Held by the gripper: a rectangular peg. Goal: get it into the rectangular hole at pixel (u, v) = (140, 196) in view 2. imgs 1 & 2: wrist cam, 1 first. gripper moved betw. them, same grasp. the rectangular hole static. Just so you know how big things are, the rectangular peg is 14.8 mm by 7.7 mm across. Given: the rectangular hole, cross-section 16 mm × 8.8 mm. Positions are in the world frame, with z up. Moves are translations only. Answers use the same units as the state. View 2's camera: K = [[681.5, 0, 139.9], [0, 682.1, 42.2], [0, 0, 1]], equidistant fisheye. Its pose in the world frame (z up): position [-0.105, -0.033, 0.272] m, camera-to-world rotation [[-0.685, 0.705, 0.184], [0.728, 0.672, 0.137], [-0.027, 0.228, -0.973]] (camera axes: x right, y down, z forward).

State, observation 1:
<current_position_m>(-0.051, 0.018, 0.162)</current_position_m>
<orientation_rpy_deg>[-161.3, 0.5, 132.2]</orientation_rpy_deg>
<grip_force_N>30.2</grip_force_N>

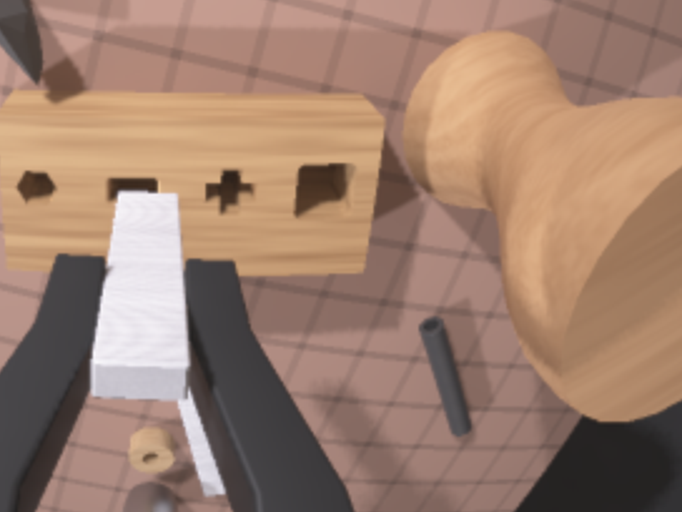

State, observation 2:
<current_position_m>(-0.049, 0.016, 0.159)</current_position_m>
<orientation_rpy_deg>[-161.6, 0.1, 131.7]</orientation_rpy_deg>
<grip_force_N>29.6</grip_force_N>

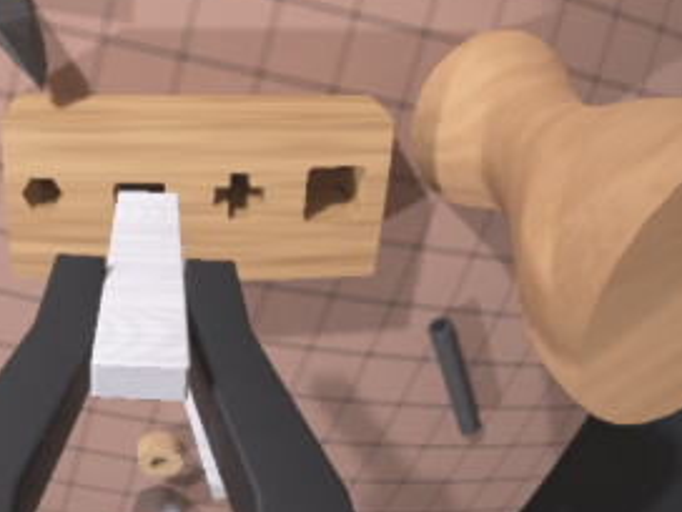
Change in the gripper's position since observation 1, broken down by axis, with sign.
(0.002, -0.002, -0.003)

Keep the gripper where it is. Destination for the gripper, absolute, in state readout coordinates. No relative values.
(-0.049, 0.016, 0.159)

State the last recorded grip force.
29.6 N

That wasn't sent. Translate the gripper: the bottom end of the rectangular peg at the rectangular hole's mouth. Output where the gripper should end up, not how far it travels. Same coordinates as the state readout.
(-0.033, 0.027, 0.115)
